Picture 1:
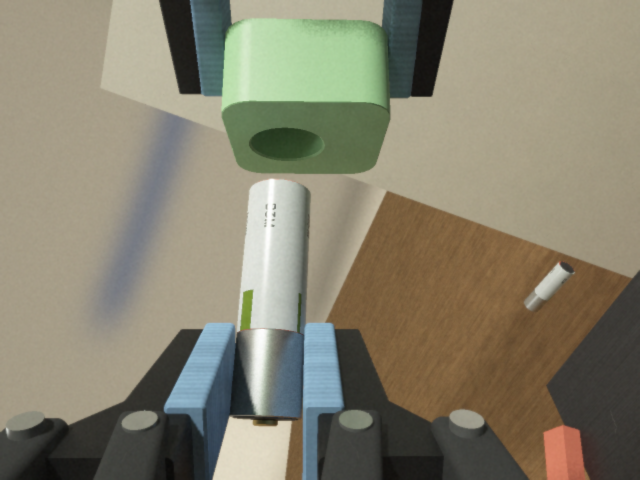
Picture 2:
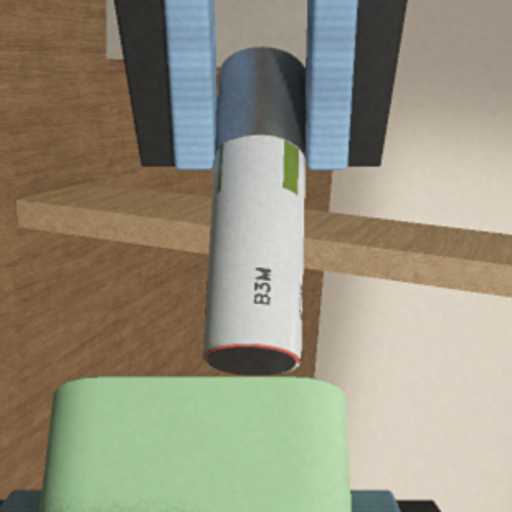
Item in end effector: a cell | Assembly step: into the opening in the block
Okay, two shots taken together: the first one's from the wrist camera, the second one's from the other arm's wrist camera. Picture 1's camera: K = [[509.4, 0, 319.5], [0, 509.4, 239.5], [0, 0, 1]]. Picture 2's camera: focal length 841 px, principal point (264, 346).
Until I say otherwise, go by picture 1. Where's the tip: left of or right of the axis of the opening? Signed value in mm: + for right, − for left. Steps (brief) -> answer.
Tip at (280, 192), opening at (287, 145)
Gap along the axis ≈ 11.4 mm
Pushed straight in, it lands at (281, 147)
Its miss has a component of 5.6 px left
Scale that way ≈ 4.21 px/mm
Offset = 5.6 / 4.21 = 1.3 mm
Answer: -1.3
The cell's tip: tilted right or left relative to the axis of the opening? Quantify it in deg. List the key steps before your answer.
Tip at (280, 192)
50 mm back along its center line: (265, 419)
If it were straight, that would be at (276, 418)
The difference has a component of 10.1 px left
At about 4.96 px/mm, that's 10.1 / 4.96 = 2.0 mm
Its rear end leans asin(2.0 / 50) = 2° that way, so its tip points right
Answer: right, 2 deg
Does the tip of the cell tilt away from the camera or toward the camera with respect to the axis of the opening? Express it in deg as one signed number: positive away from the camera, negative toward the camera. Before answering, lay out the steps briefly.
If it were straight, the cell would be seen about 70° from end-on
It's seen about 63° from end-on
Its rear end leans 70 - 63 = 7° toward the camera, so its tip points away from the camera
Answer: 7
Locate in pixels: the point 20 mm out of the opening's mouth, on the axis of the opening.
(285, 226)
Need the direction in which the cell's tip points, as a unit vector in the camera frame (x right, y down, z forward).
[0.03, -0.93, 0.37]
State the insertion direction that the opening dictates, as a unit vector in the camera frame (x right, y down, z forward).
[0.00, -0.97, 0.26]
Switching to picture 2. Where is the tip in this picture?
(251, 362)
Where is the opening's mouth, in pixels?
(240, 434)
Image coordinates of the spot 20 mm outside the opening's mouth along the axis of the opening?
(242, 306)
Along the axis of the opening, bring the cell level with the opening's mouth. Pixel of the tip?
(250, 437)
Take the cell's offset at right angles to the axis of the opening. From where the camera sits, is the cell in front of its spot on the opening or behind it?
behind
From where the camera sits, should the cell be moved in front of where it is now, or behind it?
in front
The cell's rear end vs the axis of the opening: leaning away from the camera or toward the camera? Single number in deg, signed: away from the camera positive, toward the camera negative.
-7
